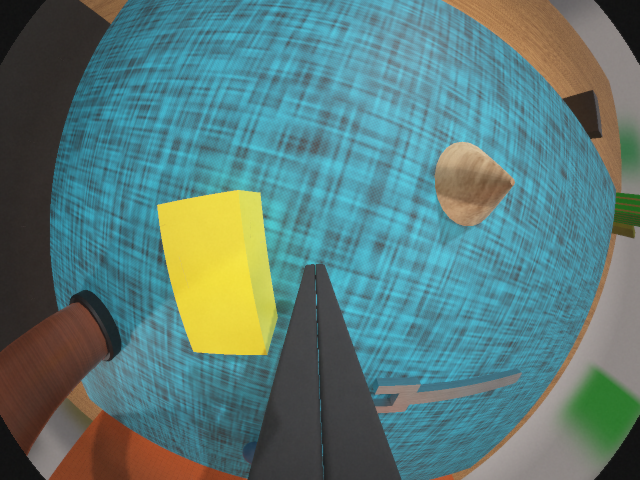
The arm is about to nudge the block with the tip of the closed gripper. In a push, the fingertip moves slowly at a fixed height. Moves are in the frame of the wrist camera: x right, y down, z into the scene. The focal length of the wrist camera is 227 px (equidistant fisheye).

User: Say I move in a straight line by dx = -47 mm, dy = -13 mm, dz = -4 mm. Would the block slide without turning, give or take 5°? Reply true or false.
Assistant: false

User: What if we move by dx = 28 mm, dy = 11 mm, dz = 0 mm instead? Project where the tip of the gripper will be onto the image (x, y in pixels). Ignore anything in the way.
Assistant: (364, 289)

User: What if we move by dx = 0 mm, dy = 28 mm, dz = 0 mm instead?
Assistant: (315, 318)

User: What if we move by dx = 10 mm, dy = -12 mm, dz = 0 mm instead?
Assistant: (333, 250)

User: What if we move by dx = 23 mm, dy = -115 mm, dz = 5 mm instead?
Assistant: (350, 93)

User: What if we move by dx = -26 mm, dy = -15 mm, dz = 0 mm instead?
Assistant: (269, 244)
